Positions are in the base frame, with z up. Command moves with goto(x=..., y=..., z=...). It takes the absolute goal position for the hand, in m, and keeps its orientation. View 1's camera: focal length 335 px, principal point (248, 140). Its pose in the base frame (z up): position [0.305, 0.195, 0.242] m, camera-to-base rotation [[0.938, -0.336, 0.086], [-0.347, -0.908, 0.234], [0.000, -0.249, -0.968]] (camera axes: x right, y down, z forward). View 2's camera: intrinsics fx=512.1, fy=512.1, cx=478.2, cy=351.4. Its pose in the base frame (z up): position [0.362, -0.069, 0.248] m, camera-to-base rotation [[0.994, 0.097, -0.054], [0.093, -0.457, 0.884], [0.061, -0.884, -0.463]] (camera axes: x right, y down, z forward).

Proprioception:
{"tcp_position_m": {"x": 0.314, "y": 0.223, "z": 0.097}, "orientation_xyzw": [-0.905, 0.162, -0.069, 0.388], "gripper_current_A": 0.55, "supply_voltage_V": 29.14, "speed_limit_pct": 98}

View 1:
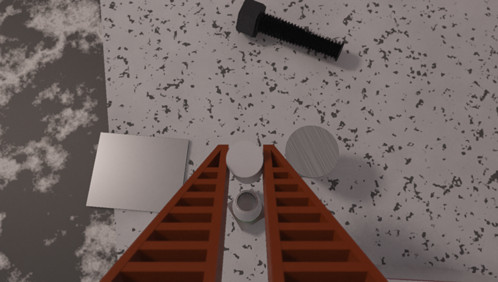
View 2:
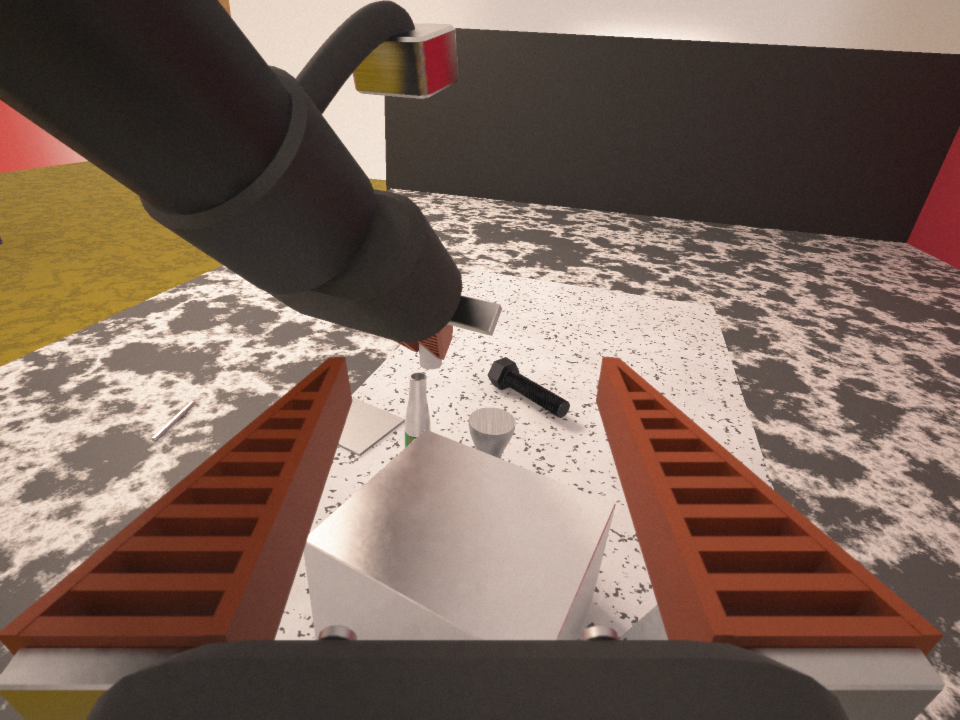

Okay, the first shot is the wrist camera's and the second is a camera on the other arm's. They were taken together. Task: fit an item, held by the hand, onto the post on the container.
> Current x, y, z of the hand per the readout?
{"x": 0.314, "y": 0.223, "z": 0.097}
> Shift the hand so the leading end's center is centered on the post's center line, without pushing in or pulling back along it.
goto(x=0.308, y=0.209, z=0.097)
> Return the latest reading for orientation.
[-0.905, 0.162, -0.069, 0.388]
